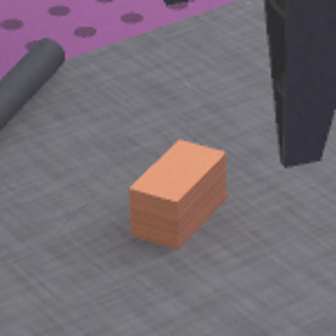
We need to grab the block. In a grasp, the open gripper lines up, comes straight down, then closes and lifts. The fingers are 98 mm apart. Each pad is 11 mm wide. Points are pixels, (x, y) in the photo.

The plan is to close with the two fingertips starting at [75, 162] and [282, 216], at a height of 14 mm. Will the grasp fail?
No.
